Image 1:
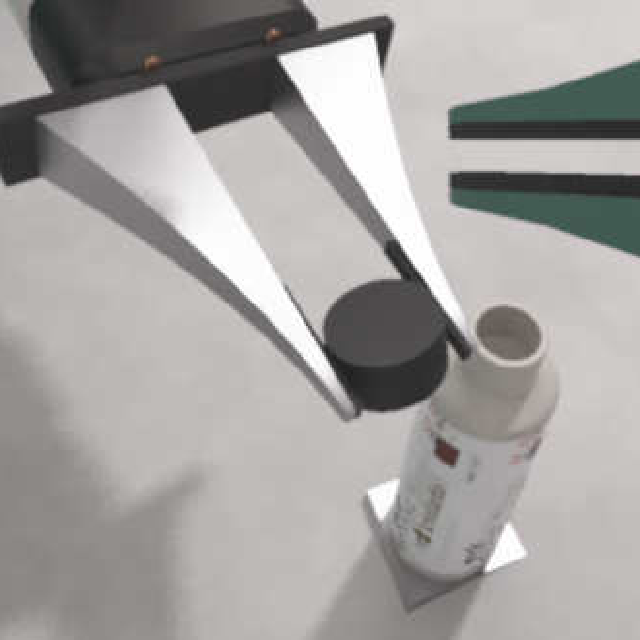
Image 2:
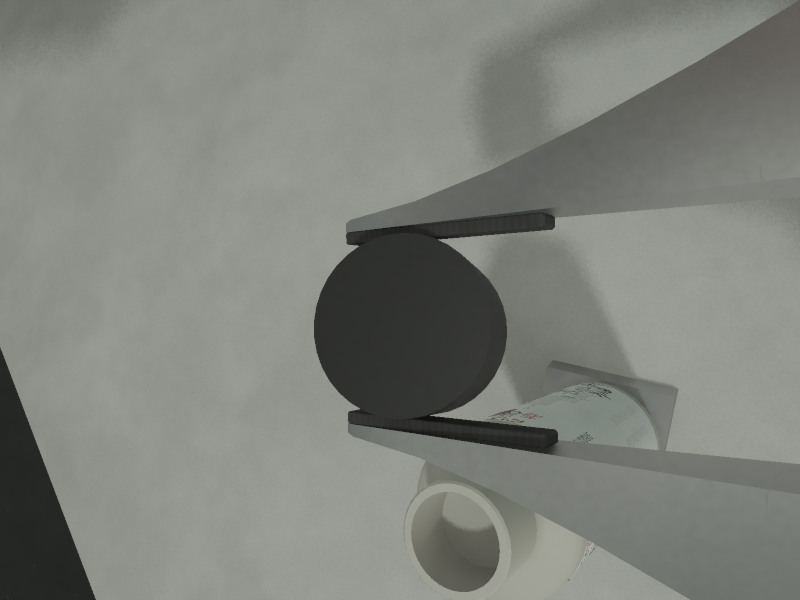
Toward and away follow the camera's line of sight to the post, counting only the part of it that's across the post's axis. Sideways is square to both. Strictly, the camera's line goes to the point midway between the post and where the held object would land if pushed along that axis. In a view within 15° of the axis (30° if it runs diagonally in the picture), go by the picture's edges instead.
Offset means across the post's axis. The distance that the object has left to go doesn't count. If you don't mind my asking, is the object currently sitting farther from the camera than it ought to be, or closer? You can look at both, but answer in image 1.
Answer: closer
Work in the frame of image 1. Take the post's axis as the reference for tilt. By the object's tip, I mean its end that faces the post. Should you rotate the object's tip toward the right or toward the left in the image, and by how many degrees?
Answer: Toward the left, 14°
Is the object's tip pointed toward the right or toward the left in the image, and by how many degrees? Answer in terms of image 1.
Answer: Toward the right, 14°
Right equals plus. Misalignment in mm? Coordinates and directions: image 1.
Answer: -26.7 mm
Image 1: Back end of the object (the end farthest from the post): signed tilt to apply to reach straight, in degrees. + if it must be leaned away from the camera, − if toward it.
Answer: -4°
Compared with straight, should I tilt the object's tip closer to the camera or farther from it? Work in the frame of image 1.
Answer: Farther from the camera.
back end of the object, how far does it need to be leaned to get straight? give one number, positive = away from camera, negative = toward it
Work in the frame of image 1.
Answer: -4°
